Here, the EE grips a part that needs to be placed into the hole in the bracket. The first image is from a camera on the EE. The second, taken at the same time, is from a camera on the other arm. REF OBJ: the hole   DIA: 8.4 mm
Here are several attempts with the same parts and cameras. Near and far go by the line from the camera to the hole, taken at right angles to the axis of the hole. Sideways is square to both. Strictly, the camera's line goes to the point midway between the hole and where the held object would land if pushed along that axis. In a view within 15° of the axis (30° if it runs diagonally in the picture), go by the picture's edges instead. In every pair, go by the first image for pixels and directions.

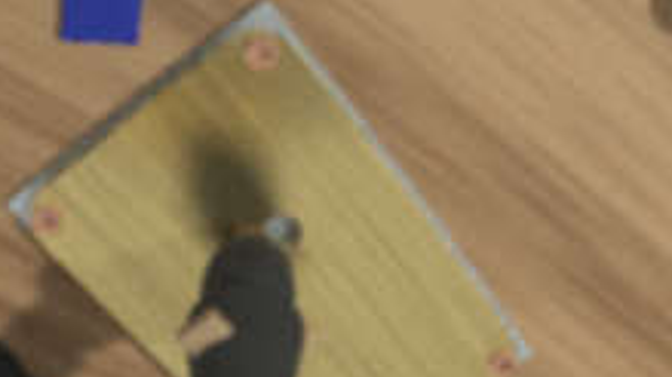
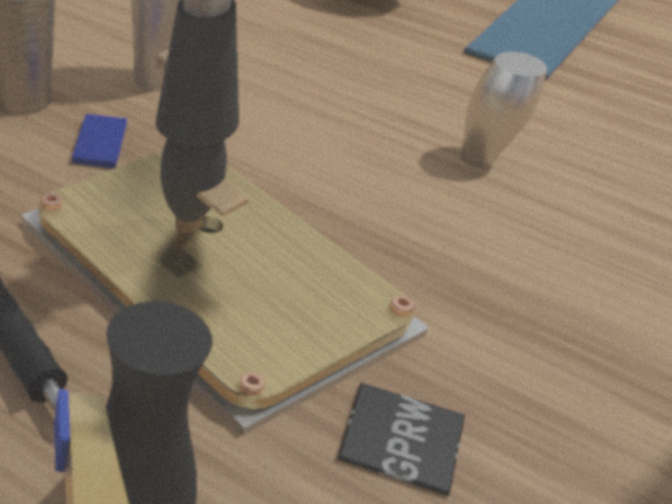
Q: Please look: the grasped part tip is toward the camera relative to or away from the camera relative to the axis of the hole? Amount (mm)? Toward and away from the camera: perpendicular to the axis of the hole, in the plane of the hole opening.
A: away, 1 mm
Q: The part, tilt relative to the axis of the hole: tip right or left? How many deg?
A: right, 5.5°
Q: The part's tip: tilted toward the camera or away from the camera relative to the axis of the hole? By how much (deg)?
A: toward, 3.5°
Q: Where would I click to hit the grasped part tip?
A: (251, 242)

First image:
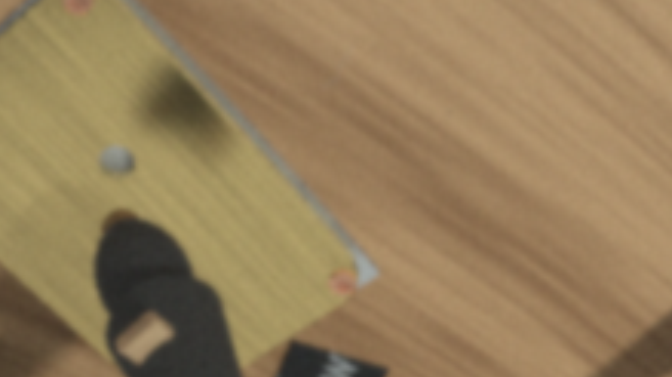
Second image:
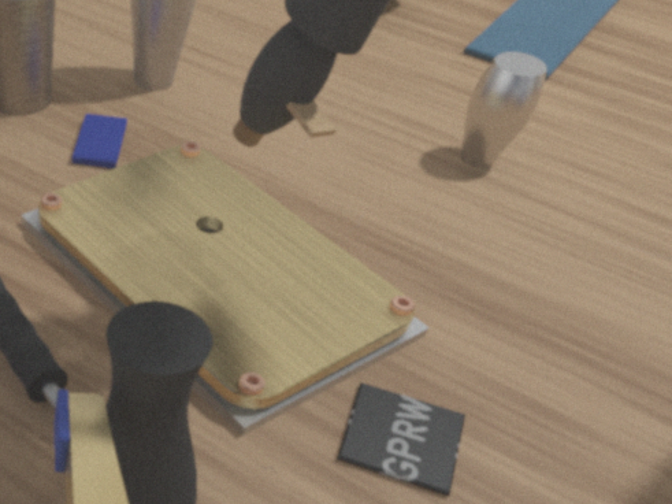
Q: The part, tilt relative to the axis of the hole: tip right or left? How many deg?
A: left, 21.2°
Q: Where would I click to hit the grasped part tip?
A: (120, 224)

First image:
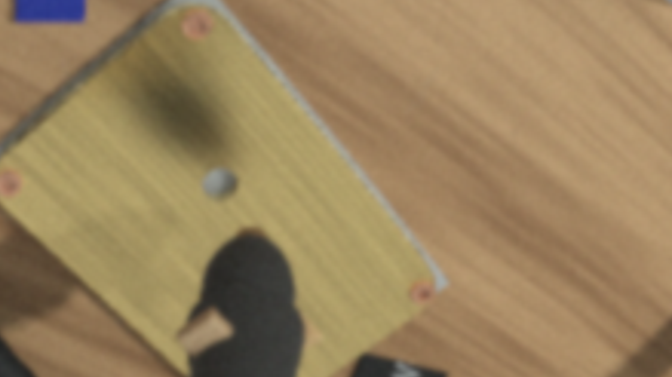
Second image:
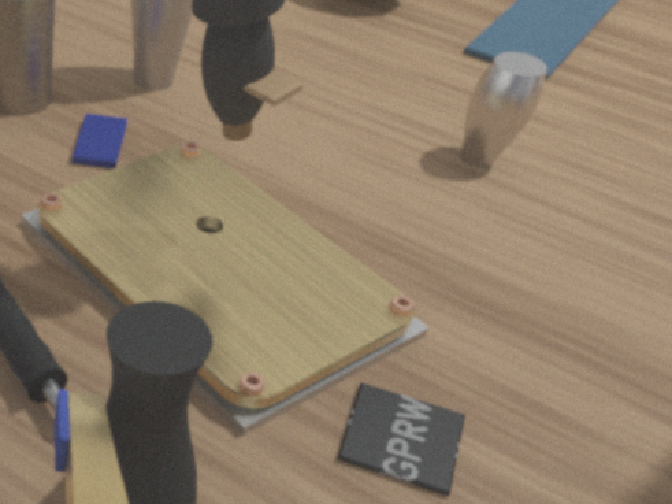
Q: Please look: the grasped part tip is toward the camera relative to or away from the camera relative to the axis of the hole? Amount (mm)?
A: away, 1 mm
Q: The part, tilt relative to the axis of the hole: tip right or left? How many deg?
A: right, 11.2°
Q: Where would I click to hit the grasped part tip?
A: (251, 242)

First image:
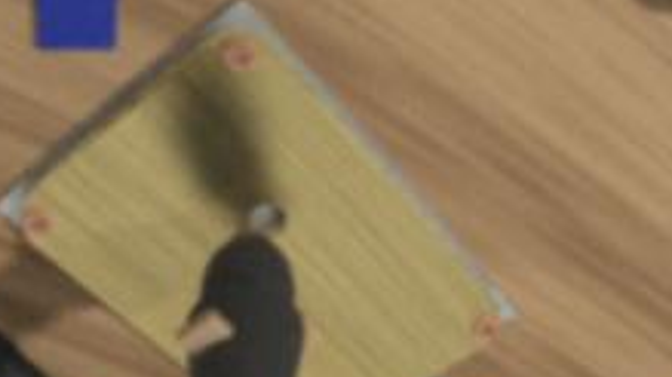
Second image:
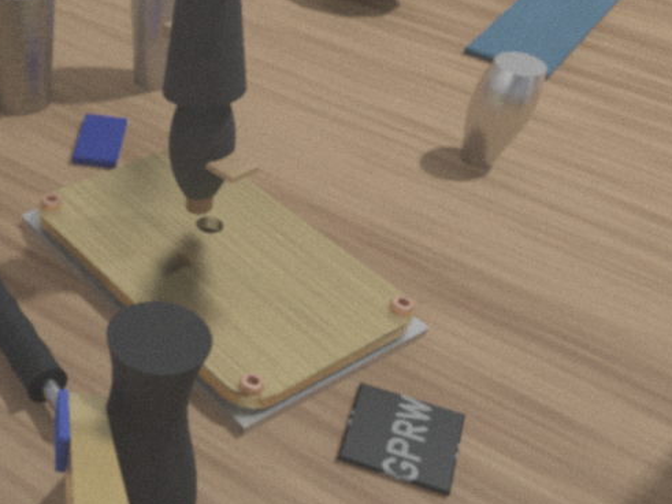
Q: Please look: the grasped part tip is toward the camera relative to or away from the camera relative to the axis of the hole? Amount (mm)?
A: 0 mm
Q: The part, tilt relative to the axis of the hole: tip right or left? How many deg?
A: right, 6.3°
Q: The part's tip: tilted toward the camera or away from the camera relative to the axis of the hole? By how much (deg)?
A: away, 4.7°
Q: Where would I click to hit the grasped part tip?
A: (251, 242)

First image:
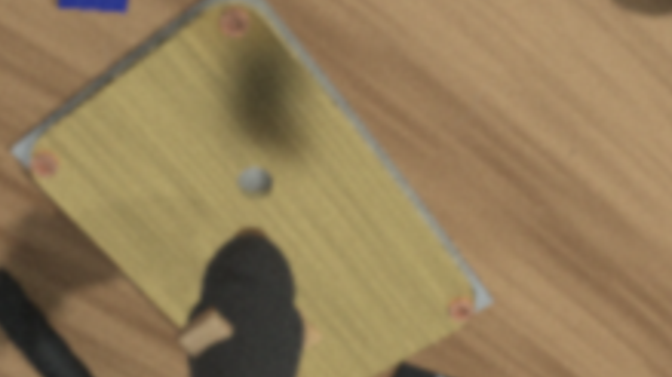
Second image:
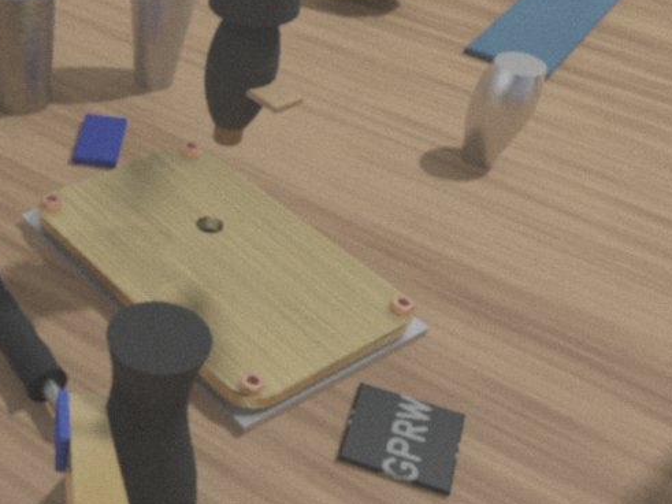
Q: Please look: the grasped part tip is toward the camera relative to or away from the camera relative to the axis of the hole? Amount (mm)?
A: 0 mm
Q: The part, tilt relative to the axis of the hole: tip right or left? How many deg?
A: 0.0°
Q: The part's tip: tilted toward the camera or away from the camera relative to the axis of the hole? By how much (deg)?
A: 0.0°
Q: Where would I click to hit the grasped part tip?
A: (251, 242)
